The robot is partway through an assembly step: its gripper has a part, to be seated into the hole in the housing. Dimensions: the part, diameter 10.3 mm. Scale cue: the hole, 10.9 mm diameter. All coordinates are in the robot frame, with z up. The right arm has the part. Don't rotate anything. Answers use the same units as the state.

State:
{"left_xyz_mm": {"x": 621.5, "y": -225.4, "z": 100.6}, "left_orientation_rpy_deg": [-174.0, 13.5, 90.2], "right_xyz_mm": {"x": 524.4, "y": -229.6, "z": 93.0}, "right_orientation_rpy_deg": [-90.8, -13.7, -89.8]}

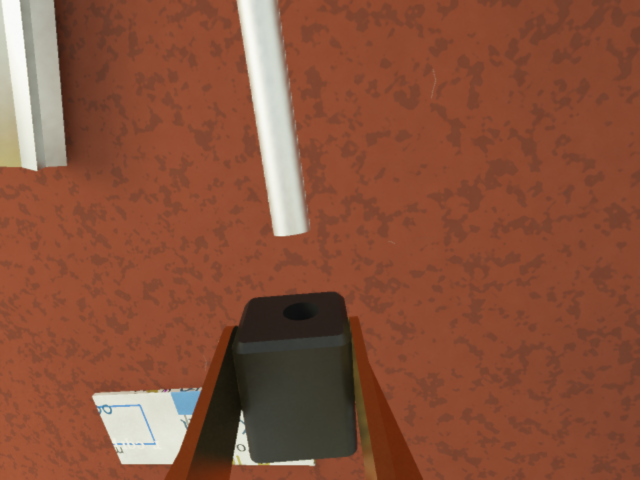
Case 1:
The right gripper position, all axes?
{"x": 524.4, "y": -229.6, "z": 93.0}

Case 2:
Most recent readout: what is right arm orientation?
[-90.8, -13.7, -89.8]
